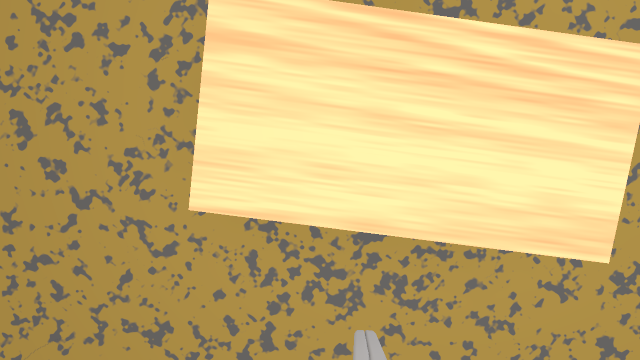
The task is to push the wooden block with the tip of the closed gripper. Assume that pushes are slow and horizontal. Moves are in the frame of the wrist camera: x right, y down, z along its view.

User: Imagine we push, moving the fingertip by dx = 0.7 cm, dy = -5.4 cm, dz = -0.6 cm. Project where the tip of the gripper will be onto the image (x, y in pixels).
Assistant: (390, 166)

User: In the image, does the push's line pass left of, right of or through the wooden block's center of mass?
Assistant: Through it

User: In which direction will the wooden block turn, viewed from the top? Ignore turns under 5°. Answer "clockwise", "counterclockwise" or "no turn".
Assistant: no turn

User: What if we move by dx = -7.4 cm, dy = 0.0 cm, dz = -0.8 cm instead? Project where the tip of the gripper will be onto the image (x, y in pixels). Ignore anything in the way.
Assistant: (119, 345)

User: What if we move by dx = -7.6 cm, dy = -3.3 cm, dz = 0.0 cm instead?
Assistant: (128, 230)

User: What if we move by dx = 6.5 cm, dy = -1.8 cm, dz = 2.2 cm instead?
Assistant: (531, 265)

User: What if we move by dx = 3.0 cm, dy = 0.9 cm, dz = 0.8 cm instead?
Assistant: (449, 352)
